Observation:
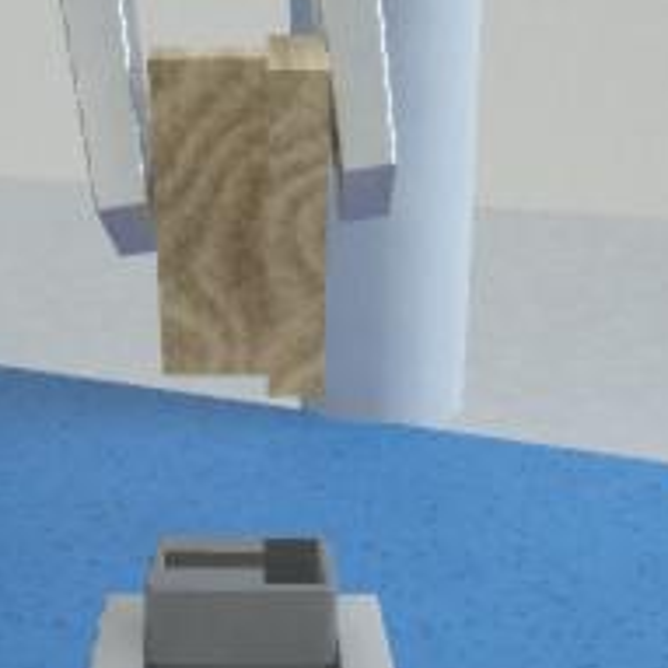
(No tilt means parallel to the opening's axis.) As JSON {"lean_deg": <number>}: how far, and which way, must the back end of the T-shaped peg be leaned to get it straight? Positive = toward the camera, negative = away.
{"lean_deg": -15}
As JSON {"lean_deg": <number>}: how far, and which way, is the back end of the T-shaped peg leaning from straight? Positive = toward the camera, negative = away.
{"lean_deg": 15}
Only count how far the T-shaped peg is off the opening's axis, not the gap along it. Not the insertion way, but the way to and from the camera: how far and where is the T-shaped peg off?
5.1 mm too far from the camera
